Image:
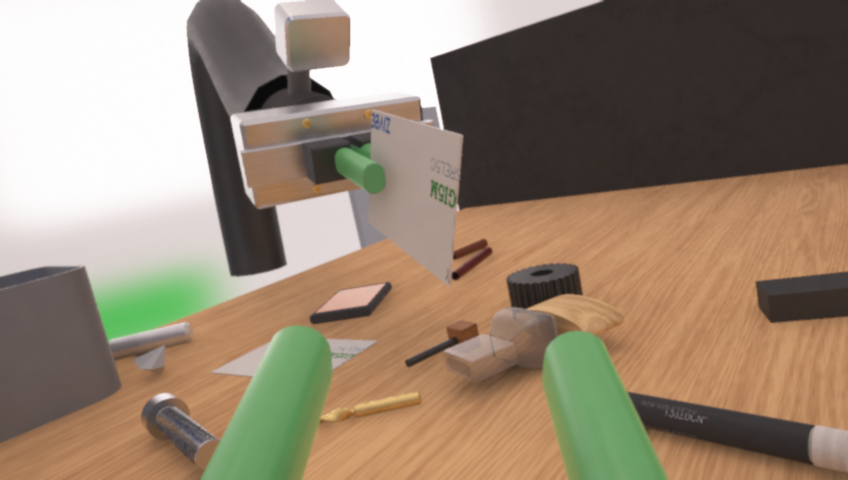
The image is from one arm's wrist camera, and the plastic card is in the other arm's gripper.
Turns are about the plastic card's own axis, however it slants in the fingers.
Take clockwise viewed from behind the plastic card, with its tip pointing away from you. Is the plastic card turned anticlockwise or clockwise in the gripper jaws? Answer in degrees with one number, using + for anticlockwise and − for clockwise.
9
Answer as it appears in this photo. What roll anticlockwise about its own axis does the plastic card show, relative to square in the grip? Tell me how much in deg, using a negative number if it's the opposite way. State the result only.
-9
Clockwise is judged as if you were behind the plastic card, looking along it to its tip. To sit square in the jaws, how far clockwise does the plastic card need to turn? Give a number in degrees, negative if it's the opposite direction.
9
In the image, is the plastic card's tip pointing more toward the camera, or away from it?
toward
